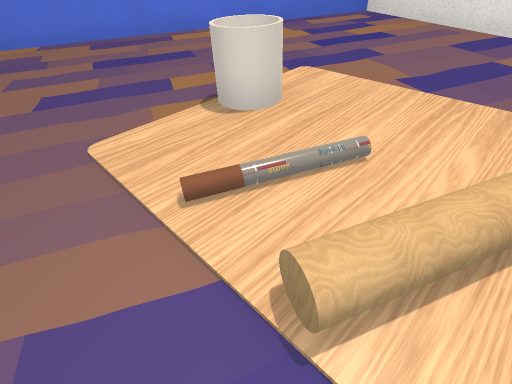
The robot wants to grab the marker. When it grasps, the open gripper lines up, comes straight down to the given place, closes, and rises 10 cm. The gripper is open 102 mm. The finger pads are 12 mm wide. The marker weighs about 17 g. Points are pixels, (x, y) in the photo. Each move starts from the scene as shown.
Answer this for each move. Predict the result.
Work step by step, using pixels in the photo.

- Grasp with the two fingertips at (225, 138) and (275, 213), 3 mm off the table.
Way in: clear.
The fingers overlap it by 13 mm from their tips.
Width at the pads: 17 mm
Once gripped, the pads press on it head-on.
Weight: about 17 g
Center of mass: (280, 166), 21 mm horizontally from the middle of where it's gripped
The pads can hold that.
Answer: It's held firmly, and lifts cleanly.

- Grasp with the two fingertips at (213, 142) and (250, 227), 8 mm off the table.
Way in: clear.
The fingers overlap it by 8 mm from their tips.
Width at the pads: 15 mm
Once gripped, the pads press on it about 5° from head-on.
Weight: about 17 g
Center of mass: (280, 166), 38 mm horizontally from the middle of where it's gripped
The pads can hold that.
Answer: It's held firmly, and lifts cleanly.

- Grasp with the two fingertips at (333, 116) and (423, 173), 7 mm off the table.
Way in: clear.
Between the pads: nothing. They close 6 mm to the side of it.
Answer: The fingers miss it, and close on air.
